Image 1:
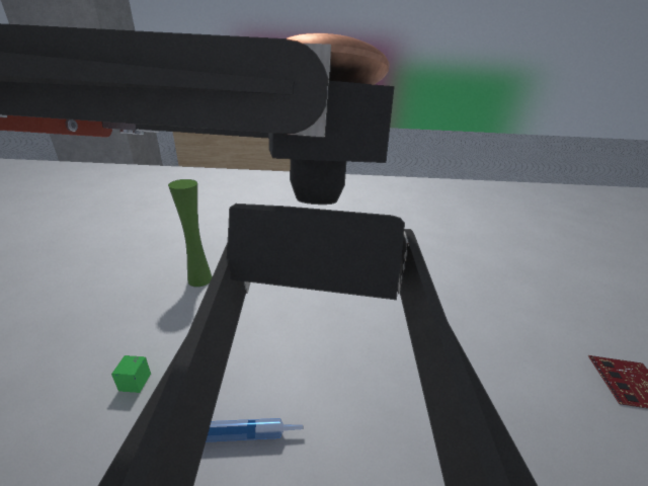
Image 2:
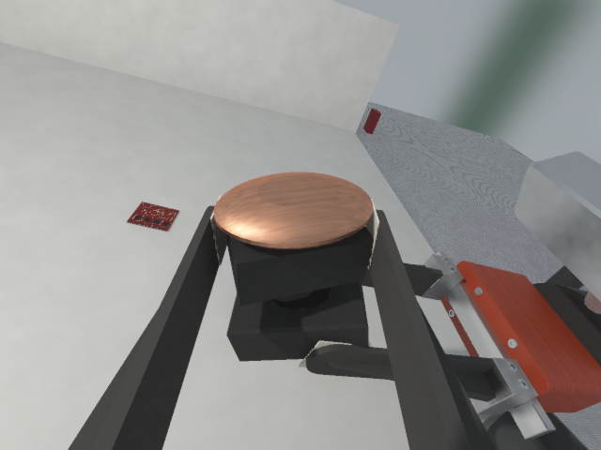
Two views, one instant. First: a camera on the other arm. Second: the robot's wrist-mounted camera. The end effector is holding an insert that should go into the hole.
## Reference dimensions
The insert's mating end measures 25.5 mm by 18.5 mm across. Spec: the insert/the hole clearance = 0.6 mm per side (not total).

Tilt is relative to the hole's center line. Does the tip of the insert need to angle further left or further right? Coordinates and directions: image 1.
Further left

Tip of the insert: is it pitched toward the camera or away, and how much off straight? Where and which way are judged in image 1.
Away, 12°

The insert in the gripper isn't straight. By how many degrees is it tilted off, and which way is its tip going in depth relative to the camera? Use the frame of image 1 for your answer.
12°, tip away from the camera

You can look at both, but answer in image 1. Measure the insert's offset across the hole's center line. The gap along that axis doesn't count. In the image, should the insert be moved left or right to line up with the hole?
Right

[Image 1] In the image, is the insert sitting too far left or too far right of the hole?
Left

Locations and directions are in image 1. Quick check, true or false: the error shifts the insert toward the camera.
False

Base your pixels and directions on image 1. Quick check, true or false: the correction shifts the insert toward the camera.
True

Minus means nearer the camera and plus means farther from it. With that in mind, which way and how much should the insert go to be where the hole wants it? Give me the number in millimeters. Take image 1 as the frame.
-3.9 mm
